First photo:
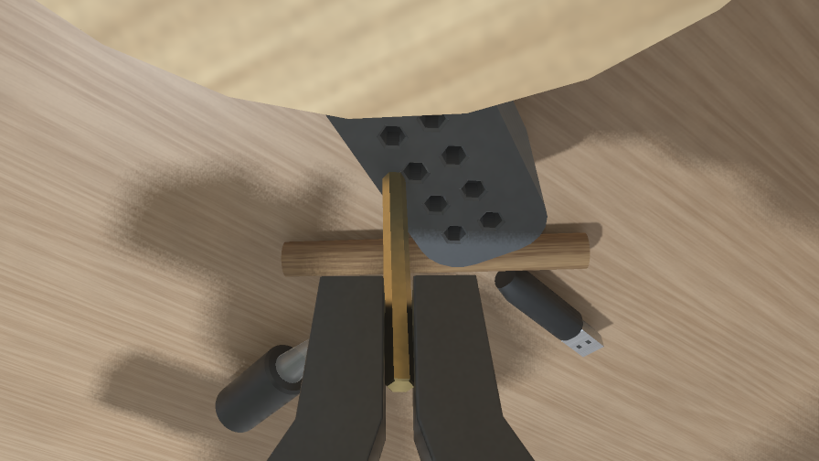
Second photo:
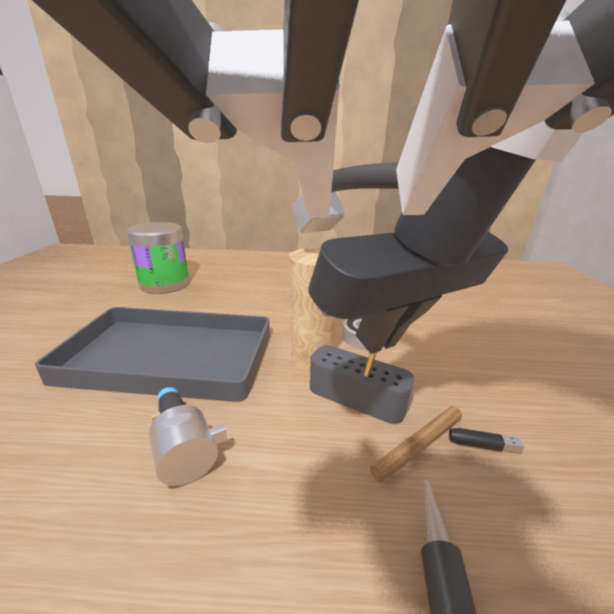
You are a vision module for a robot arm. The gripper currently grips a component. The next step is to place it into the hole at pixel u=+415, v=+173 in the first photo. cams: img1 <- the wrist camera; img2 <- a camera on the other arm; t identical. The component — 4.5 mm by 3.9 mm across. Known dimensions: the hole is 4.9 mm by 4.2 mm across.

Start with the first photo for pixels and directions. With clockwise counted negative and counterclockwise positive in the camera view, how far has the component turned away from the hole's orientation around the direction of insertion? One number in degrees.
-5°

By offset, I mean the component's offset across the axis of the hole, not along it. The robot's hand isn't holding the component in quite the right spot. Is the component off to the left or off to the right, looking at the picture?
It's off to the left.

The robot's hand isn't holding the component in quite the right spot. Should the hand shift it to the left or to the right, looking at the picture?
It should shift it to the right.

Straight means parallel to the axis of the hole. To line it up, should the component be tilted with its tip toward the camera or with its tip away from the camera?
Tilt it 6° with its tip away from the camera.

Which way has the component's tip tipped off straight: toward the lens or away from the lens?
Toward the lens, by 6°.

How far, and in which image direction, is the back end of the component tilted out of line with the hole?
4° to the right
